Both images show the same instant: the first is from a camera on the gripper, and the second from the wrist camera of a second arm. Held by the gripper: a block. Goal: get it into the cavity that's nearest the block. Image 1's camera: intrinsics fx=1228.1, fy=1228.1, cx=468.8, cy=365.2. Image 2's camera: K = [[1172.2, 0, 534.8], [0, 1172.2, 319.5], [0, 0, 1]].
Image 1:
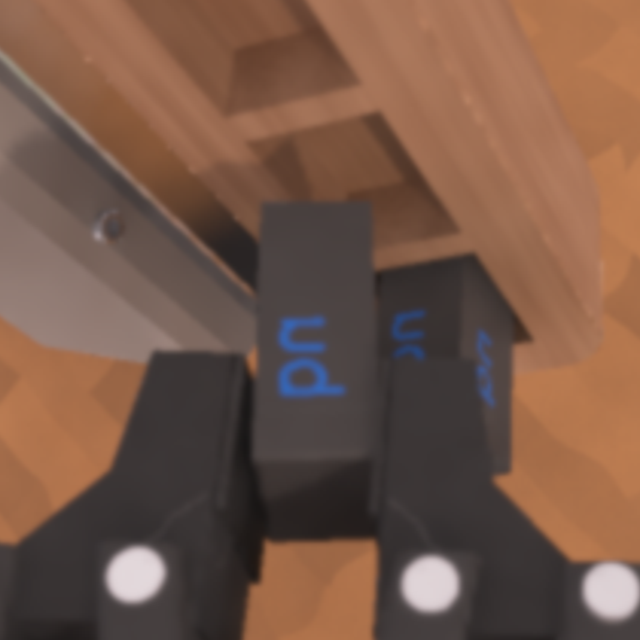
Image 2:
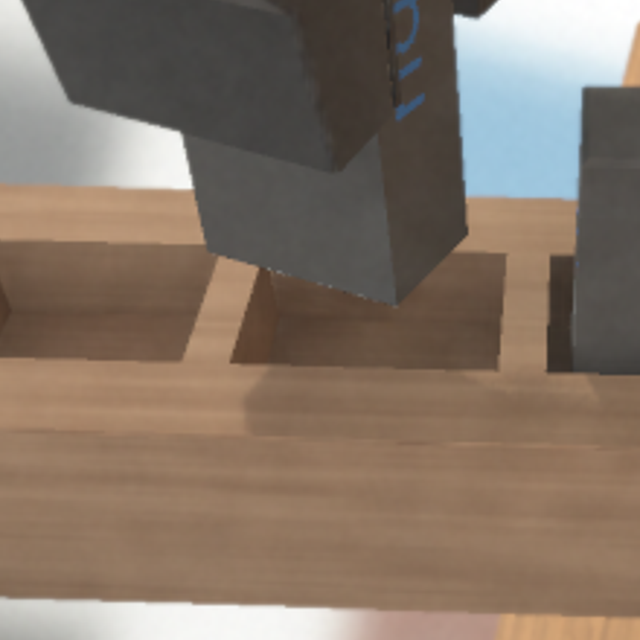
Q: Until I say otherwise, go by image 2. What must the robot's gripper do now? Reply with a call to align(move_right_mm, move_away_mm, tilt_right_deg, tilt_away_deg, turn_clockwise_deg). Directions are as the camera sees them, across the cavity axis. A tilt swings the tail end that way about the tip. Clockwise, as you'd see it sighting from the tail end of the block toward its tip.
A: align(2.6, 2.6, 0, -7, -25)

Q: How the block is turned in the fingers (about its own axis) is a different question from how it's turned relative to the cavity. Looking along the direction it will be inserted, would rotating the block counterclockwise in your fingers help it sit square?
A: Yes
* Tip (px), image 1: (319, 253)
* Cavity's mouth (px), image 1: (358, 189)
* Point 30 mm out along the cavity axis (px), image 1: (337, 426)
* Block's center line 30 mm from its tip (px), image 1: (320, 497)
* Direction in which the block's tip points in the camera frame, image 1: [-0.07, -0.84, 0.54]
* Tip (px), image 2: (339, 249)
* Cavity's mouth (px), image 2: (375, 305)
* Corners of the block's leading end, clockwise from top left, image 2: (217, 255), (290, 199), (459, 242), (395, 306)
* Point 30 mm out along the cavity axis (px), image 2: (342, 12)
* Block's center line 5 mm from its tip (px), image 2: (331, 198)
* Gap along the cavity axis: 9 mm
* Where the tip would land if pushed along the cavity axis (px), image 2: (349, 327)
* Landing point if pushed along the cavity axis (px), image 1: (326, 185)

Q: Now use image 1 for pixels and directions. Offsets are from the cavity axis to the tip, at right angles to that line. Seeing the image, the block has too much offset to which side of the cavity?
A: The left

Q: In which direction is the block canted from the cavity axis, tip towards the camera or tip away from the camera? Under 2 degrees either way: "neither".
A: Away

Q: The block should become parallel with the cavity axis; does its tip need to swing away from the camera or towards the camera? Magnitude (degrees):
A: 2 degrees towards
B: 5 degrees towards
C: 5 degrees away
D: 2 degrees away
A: B
